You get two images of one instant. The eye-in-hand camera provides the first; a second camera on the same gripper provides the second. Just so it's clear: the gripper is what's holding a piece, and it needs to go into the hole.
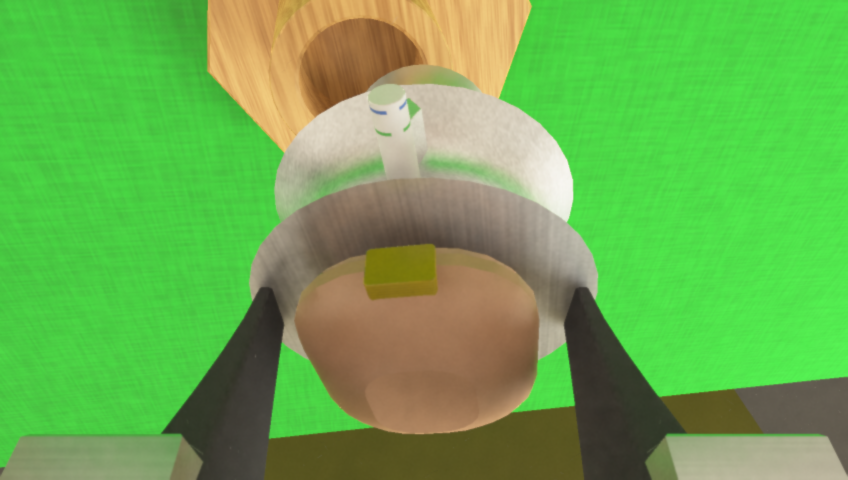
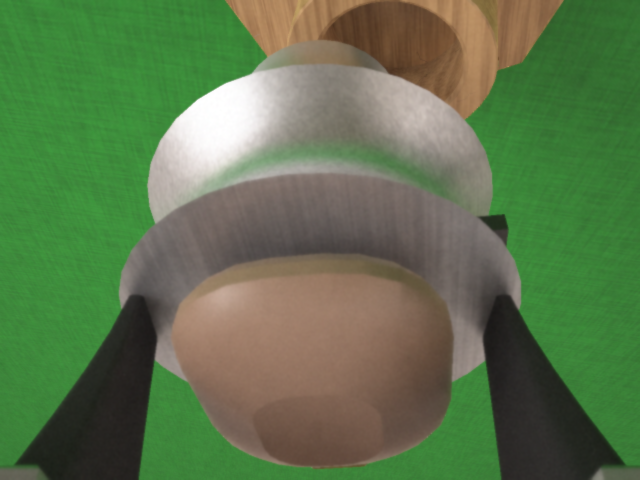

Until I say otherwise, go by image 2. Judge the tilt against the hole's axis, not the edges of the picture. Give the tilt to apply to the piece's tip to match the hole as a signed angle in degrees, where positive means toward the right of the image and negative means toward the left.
+8°
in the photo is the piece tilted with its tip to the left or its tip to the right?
left
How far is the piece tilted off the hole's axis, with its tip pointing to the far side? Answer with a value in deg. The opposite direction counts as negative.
8
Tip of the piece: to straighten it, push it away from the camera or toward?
Toward
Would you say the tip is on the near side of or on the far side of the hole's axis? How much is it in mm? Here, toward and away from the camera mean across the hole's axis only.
near side, 1.5 mm
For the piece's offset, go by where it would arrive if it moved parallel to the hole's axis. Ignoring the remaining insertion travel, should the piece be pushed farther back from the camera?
Yes.
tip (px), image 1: [423, 122]
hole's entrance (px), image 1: [363, 84]
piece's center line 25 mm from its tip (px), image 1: [423, 195]
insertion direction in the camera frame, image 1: [-0.15, -0.65, 0.75]
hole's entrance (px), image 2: [389, 68]
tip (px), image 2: [320, 106]
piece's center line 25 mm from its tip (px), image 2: [320, 191]
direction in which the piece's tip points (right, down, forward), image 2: [0.00, -0.74, 0.67]
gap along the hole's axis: 16.8 mm
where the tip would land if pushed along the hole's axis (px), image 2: [331, 52]
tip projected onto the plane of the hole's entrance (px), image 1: [414, 90]
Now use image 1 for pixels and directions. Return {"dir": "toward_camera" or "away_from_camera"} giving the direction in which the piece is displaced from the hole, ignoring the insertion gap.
{"dir": "away_from_camera"}
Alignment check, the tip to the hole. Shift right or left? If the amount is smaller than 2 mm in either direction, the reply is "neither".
left
